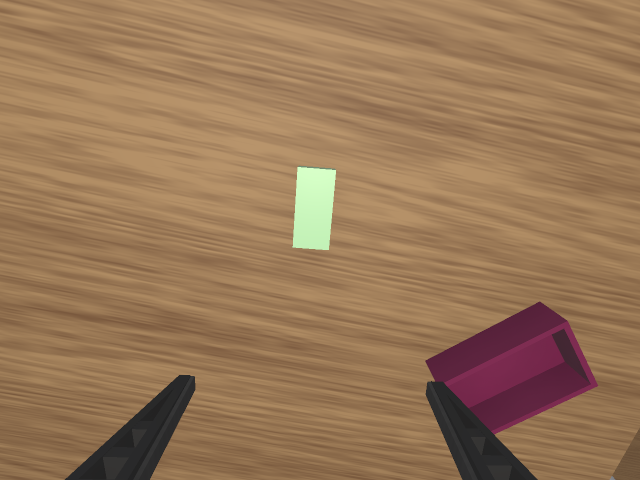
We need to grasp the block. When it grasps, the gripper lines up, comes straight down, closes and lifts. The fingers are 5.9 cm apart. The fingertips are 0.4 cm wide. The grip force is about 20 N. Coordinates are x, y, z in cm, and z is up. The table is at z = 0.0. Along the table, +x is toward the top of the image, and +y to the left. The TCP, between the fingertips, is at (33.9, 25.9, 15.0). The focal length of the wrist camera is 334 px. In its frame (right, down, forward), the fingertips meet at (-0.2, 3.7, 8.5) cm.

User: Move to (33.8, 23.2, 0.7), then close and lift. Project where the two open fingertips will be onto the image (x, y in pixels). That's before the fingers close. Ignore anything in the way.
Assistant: (311, 238) and (399, 241)

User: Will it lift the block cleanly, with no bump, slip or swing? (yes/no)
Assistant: no

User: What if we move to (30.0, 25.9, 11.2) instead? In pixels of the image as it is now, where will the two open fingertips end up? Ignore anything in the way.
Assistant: (239, 400) and (388, 404)
